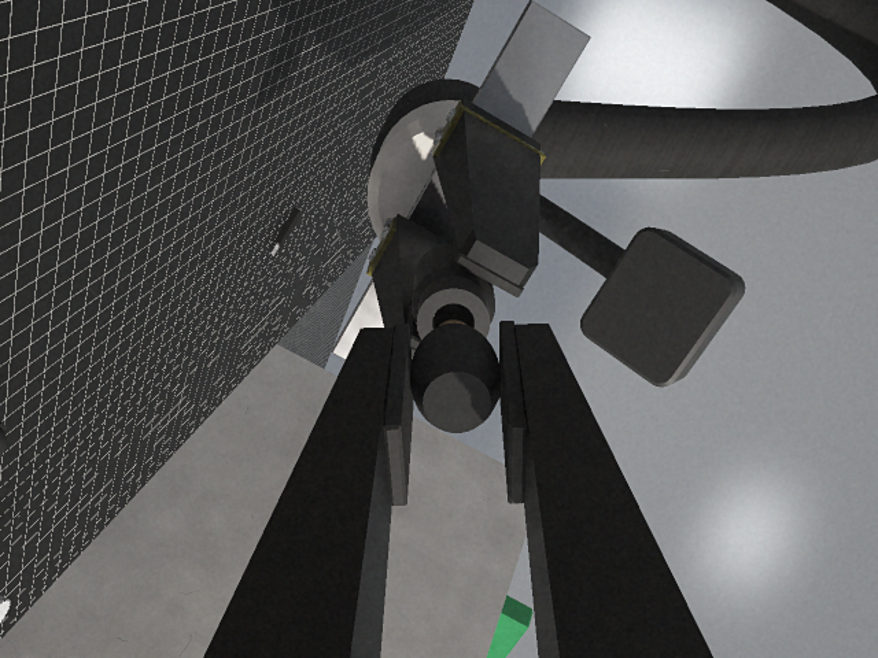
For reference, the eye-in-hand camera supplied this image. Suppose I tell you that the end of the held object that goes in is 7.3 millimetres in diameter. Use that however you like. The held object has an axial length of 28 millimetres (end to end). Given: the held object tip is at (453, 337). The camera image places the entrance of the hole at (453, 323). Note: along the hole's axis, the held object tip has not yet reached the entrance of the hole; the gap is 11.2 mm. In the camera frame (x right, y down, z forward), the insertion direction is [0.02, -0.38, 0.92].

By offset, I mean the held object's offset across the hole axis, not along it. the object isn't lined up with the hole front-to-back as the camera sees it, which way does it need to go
back, away from the camera
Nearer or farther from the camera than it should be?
nearer
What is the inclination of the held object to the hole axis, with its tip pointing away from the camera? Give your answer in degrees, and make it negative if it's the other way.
+1
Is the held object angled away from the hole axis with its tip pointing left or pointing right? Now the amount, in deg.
left, 1 deg
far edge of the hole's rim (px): (453, 342)
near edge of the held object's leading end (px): (453, 319)
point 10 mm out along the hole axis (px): (453, 343)
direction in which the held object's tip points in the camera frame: [0.00, -0.36, 0.93]
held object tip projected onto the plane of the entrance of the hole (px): (453, 316)
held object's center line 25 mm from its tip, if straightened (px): (453, 398)
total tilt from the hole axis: 2 deg
